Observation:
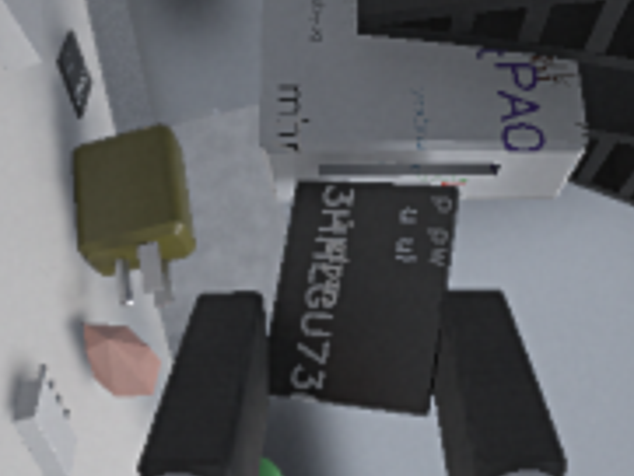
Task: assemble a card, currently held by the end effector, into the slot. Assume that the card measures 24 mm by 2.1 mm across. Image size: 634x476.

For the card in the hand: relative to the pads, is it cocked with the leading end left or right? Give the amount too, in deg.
right, 10°
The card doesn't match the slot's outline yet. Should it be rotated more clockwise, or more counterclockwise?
It should be rotated more clockwise.
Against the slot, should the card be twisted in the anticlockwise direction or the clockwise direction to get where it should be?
clockwise
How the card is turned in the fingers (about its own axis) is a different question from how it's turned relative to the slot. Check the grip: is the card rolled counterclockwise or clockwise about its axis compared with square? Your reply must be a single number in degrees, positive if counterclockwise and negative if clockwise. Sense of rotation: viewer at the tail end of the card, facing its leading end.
17
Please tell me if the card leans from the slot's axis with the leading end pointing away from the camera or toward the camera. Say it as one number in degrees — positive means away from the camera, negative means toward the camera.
-1
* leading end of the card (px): (376, 184)
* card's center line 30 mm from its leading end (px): (343, 391)
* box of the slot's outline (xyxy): [316, 163, 501, 177]
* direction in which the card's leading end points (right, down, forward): [0.17, -0.97, 0.14]
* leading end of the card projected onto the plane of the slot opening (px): (376, 170)
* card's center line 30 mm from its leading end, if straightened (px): (382, 393)
